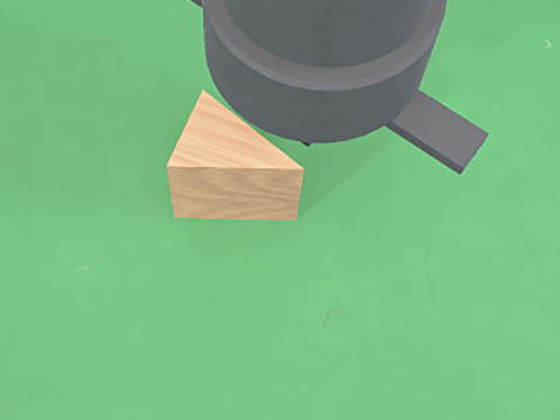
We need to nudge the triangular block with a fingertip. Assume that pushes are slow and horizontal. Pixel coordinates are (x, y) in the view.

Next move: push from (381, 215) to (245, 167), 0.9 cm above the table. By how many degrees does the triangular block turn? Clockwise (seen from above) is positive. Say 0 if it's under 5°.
0
